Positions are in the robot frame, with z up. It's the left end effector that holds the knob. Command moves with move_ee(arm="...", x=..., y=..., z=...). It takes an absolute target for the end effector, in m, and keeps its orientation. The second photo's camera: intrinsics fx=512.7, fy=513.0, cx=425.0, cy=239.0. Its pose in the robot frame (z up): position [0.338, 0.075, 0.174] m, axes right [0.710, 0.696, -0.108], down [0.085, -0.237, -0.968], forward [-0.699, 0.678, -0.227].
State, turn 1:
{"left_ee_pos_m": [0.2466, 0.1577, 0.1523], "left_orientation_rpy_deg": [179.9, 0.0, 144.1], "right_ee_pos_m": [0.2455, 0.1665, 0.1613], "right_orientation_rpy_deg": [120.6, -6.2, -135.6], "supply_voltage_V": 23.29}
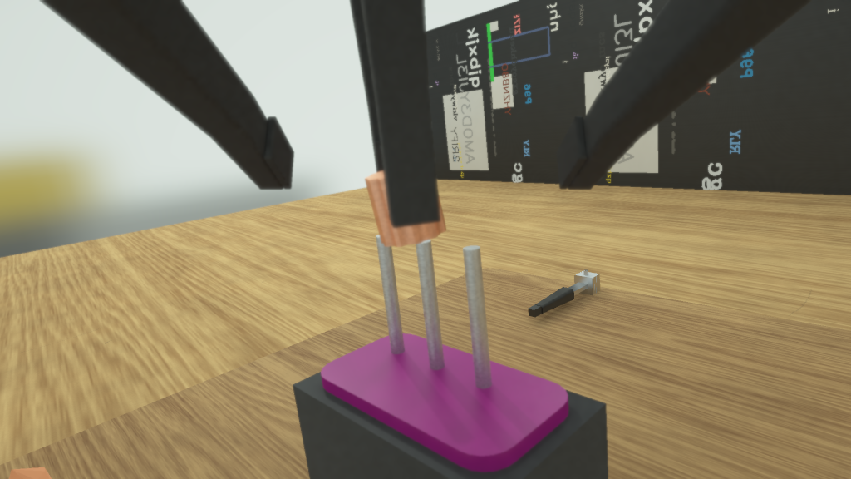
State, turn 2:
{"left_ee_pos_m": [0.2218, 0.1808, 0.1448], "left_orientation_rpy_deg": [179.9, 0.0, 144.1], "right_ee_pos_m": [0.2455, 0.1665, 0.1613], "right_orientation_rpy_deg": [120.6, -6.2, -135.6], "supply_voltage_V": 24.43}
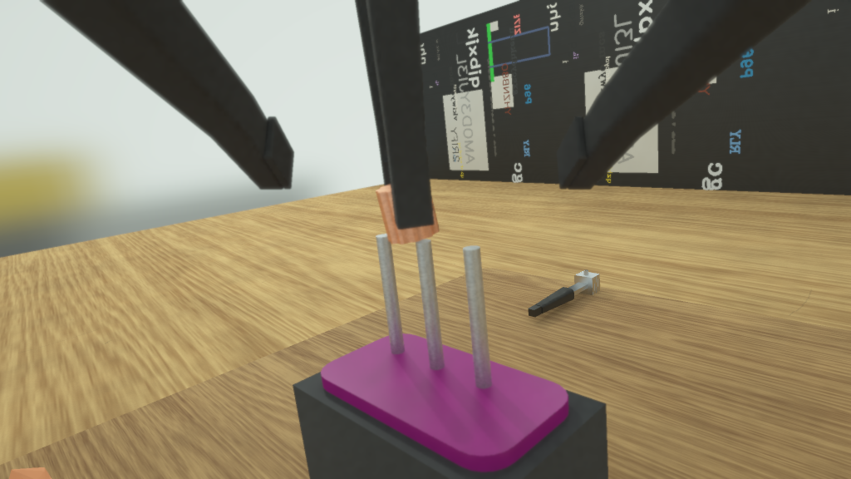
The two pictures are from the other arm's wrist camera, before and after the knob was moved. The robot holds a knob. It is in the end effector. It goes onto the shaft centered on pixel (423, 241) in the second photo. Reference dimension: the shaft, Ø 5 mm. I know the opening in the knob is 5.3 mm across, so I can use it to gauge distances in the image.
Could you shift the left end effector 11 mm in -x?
move_ee(arm="left", x=0.2108, y=0.1808, z=0.1448)
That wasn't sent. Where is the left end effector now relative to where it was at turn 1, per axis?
[-0.0248, 0.0231, -0.0075]
